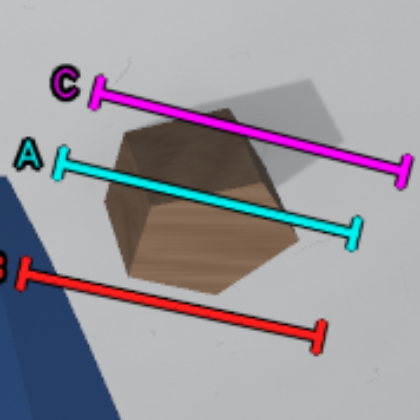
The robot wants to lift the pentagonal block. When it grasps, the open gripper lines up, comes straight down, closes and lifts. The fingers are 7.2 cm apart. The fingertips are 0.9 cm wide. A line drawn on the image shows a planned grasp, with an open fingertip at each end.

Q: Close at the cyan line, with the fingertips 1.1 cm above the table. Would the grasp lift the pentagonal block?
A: Yes.
